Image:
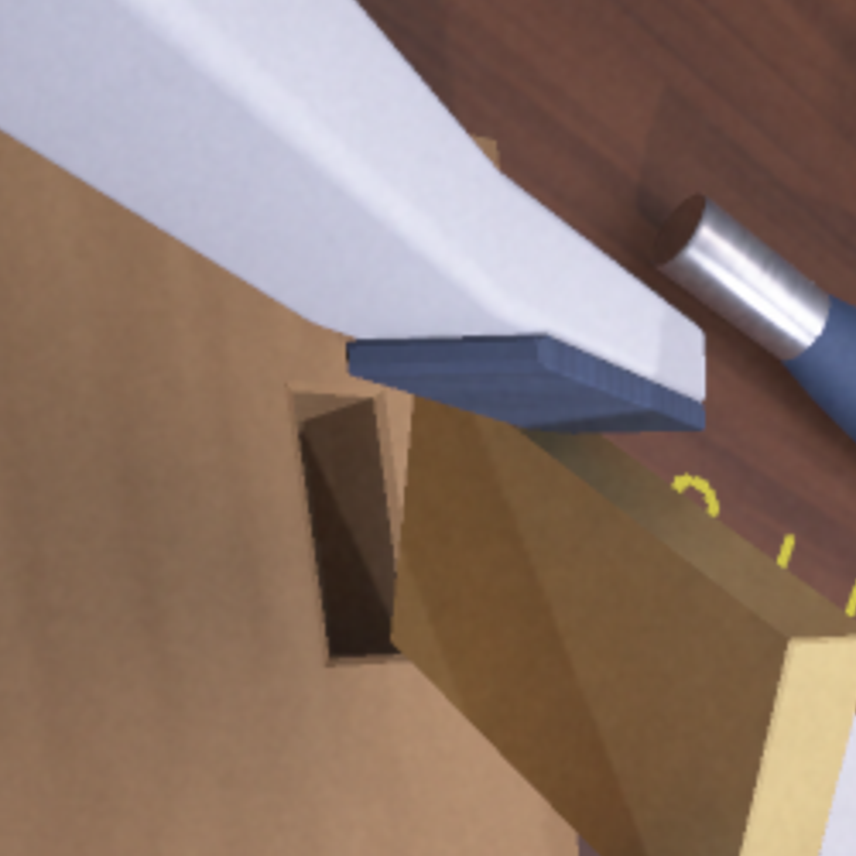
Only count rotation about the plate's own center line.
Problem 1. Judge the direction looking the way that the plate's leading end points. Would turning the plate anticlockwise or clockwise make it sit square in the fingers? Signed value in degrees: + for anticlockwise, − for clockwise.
-3
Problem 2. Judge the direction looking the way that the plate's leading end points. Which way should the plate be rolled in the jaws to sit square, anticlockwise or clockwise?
clockwise
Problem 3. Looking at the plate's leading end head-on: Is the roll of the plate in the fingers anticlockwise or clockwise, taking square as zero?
clockwise
